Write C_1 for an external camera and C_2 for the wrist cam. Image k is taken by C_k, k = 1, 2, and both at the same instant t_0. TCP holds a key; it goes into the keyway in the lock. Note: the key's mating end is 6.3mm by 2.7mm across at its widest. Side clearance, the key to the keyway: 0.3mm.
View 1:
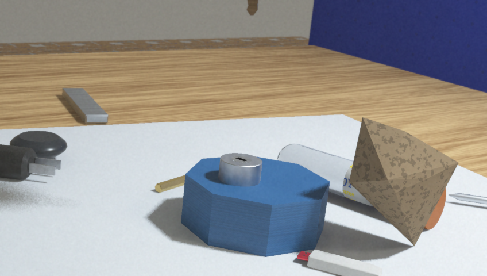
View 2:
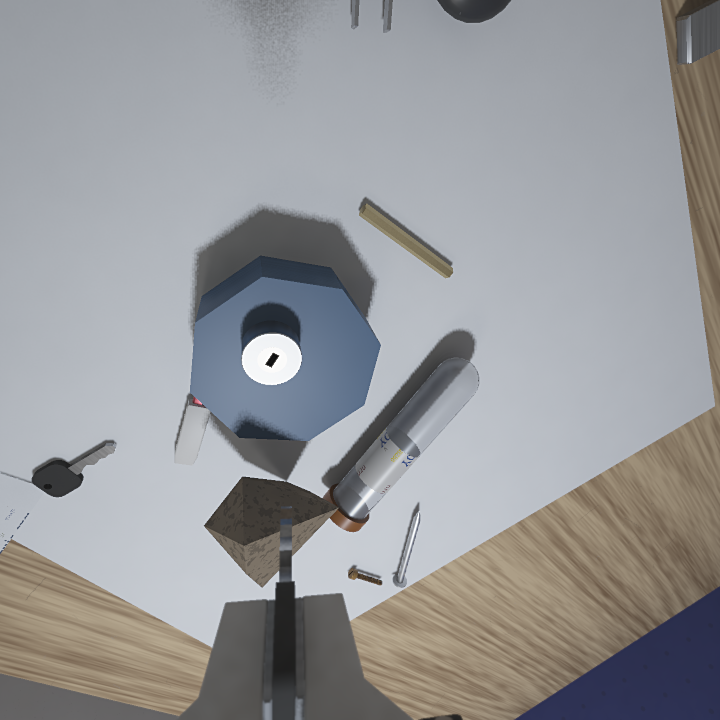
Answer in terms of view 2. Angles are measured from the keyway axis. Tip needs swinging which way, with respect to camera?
Toward the camera.
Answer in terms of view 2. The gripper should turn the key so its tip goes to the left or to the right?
So the tip goes to the left.
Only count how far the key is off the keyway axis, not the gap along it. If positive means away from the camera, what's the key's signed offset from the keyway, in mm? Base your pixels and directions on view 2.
-3.1 mm
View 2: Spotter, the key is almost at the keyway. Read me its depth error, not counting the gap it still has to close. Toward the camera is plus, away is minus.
+3.1 mm
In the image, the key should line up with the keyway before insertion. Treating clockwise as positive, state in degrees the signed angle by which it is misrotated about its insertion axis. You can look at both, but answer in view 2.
-31°
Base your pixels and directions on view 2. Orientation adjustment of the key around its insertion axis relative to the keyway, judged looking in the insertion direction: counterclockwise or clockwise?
clockwise
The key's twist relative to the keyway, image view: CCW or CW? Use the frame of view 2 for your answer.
CCW
